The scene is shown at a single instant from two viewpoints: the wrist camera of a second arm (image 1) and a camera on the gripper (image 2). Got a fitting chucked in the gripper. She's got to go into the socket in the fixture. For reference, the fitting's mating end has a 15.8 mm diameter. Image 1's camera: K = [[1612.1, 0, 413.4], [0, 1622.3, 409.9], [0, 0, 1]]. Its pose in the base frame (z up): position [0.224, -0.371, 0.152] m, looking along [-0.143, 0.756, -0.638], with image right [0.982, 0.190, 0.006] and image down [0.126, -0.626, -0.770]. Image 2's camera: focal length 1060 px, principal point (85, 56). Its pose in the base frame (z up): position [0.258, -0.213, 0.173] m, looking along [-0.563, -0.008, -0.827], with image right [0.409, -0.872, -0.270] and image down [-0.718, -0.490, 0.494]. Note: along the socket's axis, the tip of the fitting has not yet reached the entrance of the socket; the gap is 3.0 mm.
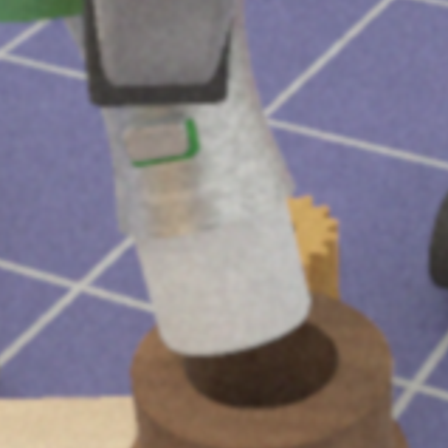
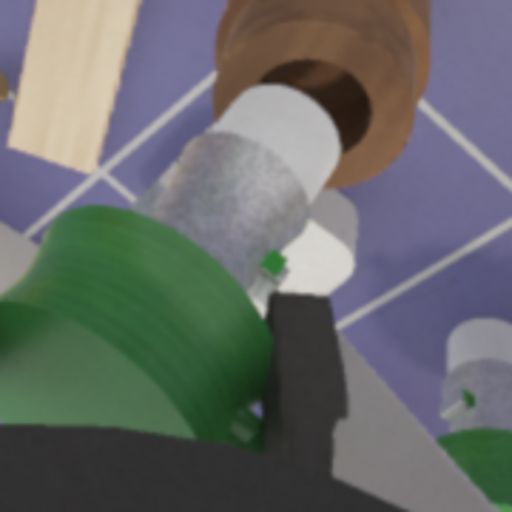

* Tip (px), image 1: (237, 324)
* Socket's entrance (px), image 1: (261, 360)
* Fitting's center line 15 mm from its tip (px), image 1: (201, 185)
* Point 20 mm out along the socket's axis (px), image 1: (250, 195)
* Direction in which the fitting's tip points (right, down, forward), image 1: [0.19, 0.90, 0.40]
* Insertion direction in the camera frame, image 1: [-0.01, 0.77, 0.64]
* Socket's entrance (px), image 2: (310, 110)
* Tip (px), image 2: (286, 131)
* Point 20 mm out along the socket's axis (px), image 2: (294, 199)
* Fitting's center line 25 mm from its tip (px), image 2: (197, 251)
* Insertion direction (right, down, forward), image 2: [0.27, -0.49, 0.83]
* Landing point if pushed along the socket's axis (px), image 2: (289, 118)
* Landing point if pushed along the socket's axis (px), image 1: (239, 347)
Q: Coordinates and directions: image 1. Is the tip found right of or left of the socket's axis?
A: Left
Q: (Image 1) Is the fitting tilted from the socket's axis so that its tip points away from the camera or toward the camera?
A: Toward
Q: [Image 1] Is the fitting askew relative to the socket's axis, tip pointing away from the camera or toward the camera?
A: Toward
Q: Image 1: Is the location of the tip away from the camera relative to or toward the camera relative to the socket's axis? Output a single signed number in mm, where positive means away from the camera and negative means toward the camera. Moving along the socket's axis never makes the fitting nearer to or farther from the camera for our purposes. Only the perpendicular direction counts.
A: 2
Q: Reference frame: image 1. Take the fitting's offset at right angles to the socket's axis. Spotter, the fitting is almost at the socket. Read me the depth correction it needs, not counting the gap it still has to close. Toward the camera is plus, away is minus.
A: +2 mm
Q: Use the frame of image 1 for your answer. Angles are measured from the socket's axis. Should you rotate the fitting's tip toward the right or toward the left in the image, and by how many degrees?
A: Toward the left, 10°
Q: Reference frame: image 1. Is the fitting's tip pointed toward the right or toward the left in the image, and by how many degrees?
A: Toward the right, 10°
